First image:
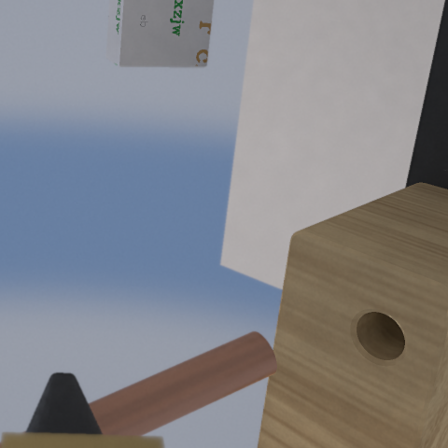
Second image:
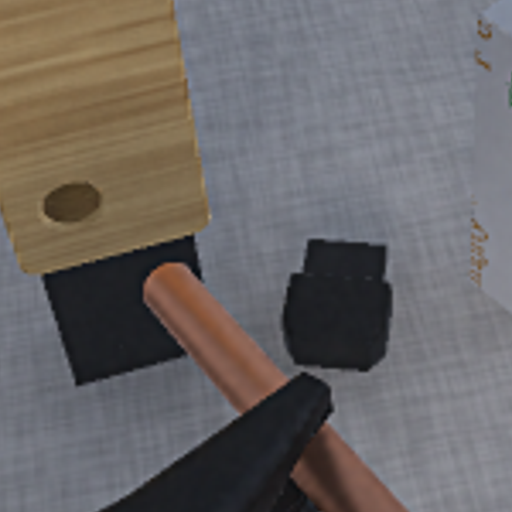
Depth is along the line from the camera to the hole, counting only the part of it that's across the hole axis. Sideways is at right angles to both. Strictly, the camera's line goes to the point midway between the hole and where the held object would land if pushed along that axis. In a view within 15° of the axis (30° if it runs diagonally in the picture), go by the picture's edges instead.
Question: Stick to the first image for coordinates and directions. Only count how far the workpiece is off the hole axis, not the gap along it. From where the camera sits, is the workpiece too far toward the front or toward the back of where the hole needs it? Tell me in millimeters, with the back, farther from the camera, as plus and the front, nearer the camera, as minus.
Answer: +7.9 mm

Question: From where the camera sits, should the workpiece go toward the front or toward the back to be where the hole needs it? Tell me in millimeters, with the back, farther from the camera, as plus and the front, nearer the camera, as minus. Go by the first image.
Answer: -7.9 mm

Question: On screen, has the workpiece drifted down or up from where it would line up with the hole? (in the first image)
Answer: Up

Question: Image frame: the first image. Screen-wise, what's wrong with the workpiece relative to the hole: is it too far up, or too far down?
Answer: It's too far up on the screen.

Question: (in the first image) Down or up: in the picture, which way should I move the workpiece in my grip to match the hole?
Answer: down

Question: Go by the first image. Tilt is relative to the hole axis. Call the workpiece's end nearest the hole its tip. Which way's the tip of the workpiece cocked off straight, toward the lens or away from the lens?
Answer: Toward
